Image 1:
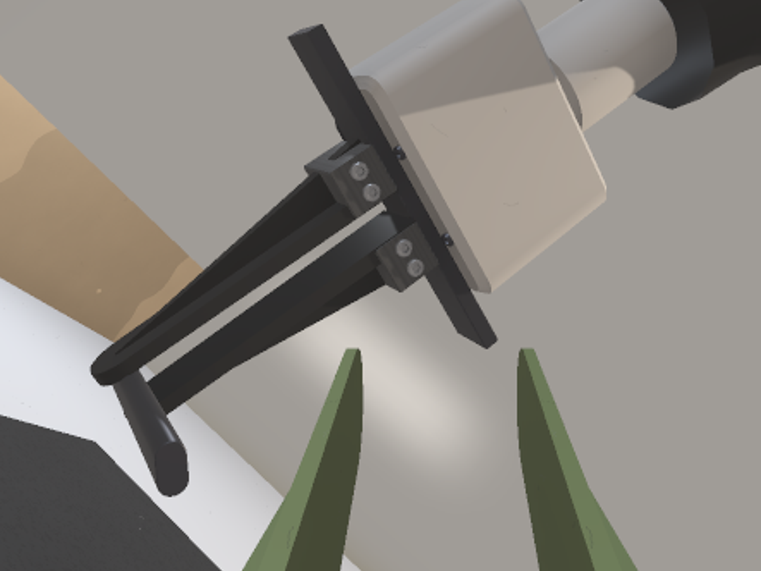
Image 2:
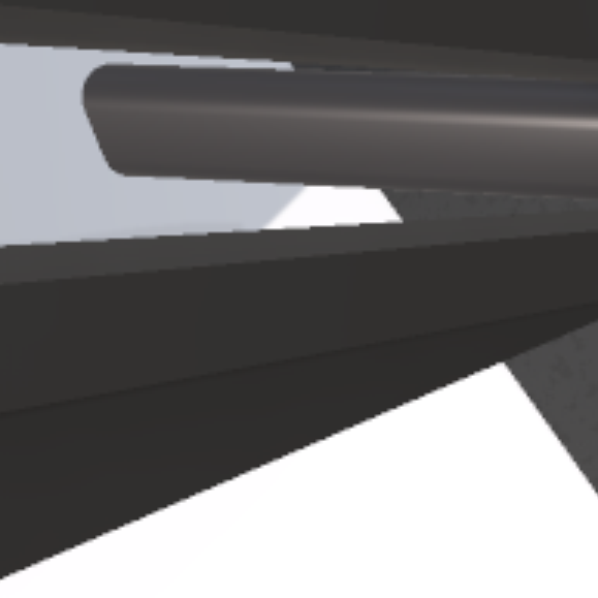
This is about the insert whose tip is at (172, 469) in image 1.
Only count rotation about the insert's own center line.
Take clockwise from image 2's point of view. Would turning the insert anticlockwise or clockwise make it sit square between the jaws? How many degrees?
28 degrees clockwise

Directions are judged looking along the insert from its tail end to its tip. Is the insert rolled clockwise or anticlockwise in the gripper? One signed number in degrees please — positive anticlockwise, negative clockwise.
28

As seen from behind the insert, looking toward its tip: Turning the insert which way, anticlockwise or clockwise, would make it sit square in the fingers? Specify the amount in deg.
28 degrees clockwise

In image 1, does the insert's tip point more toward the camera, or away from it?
Toward

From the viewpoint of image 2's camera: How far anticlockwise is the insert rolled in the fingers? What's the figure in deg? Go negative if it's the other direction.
28
